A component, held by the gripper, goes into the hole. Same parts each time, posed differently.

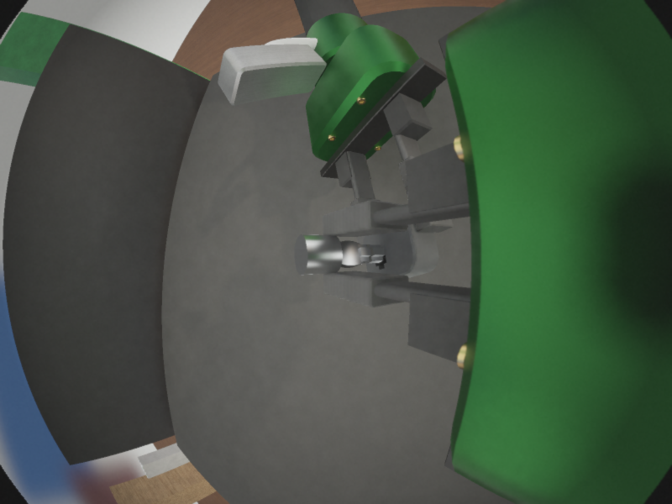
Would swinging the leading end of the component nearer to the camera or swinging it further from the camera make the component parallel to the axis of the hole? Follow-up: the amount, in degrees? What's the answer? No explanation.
0°

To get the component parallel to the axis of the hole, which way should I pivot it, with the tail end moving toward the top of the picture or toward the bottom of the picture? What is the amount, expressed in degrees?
0°
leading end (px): (379, 253)
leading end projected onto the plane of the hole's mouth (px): (382, 253)
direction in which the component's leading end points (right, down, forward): [0.88, -0.01, 0.48]

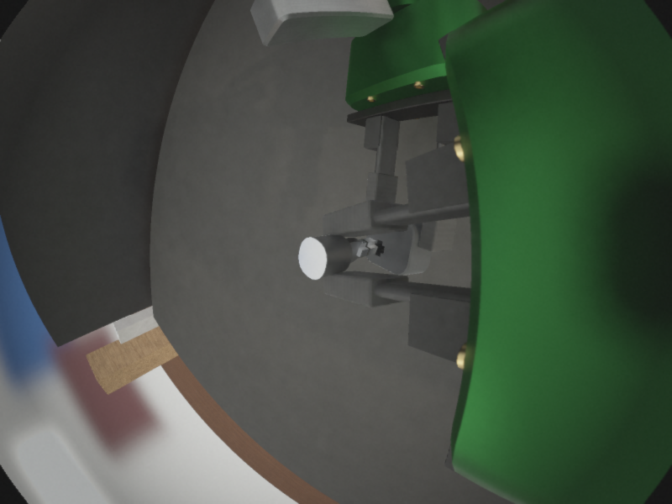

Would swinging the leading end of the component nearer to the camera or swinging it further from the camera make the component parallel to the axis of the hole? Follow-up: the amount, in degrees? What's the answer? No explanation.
nearer, 16°

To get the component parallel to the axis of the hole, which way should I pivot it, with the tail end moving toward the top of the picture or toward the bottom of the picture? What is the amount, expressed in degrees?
up, 6°
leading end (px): (370, 246)
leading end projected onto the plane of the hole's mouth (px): (384, 246)
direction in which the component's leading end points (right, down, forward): [0.67, -0.13, 0.73]

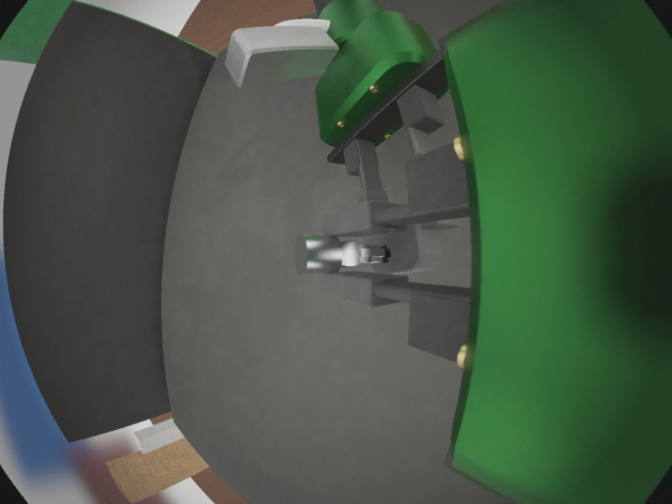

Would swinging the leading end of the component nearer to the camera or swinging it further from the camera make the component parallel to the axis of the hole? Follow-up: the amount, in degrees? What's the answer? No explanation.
0°

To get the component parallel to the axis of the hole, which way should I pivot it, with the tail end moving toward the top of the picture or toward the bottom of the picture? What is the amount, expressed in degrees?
0°
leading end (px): (379, 253)
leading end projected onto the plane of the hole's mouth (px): (384, 253)
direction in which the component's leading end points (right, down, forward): [0.88, -0.01, 0.48]

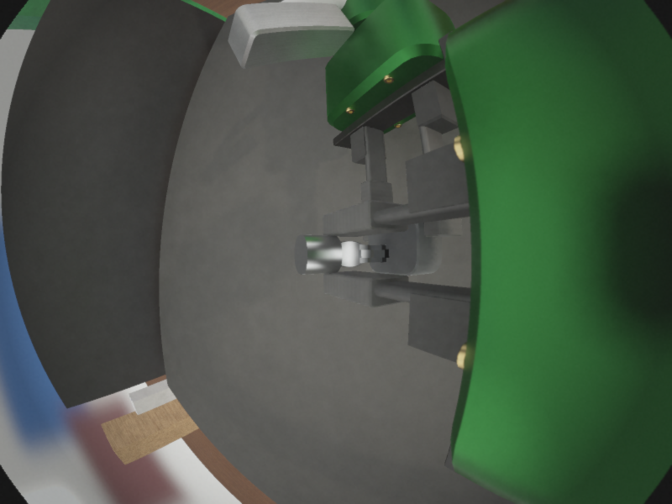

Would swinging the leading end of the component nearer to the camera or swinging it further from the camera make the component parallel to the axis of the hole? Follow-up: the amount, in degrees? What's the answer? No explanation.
0°

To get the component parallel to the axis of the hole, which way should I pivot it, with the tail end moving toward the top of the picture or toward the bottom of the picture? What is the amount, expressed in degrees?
0°
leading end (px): (379, 253)
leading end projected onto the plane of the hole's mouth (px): (383, 253)
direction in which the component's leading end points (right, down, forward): [0.88, -0.01, 0.48]

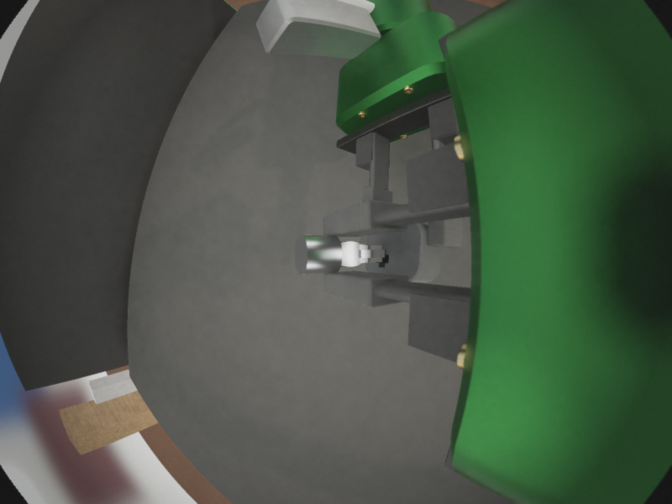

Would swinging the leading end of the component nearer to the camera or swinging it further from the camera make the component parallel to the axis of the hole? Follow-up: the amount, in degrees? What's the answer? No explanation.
further, 6°

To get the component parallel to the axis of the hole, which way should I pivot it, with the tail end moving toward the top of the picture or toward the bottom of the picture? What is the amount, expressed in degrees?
up, 6°
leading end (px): (379, 253)
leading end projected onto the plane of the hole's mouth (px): (383, 254)
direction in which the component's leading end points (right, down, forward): [0.88, -0.01, 0.48]

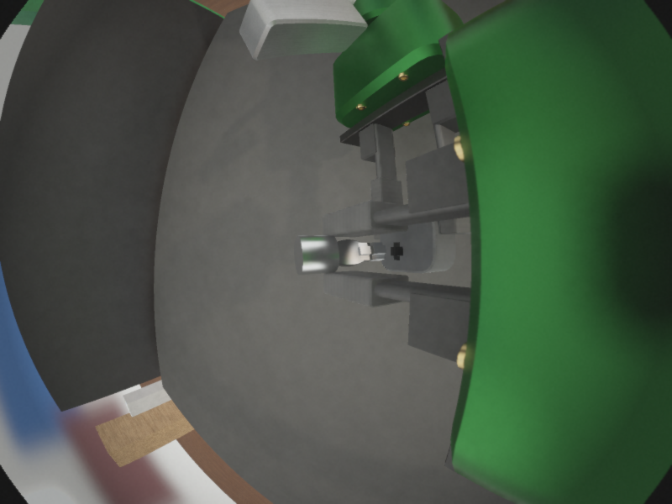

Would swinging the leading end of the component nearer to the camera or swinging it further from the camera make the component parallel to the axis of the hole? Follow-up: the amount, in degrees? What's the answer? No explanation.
further, 8°

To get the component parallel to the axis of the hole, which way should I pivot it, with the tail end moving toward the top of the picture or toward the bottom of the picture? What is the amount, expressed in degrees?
up, 2°
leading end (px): (381, 251)
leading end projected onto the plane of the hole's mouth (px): (392, 251)
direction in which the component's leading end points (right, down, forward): [0.93, -0.05, 0.38]

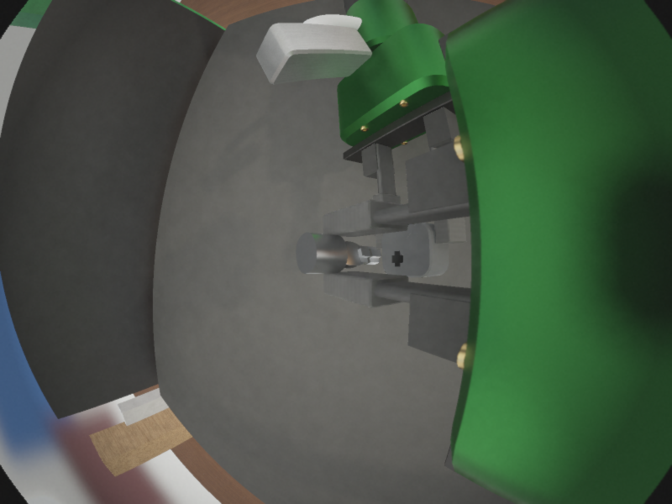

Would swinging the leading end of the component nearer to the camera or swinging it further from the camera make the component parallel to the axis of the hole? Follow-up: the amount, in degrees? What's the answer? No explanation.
nearer, 7°

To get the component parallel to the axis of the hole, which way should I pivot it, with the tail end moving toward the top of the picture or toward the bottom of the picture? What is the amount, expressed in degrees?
down, 2°
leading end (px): (375, 255)
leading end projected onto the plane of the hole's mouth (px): (400, 255)
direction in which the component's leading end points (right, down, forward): [0.78, 0.04, 0.62]
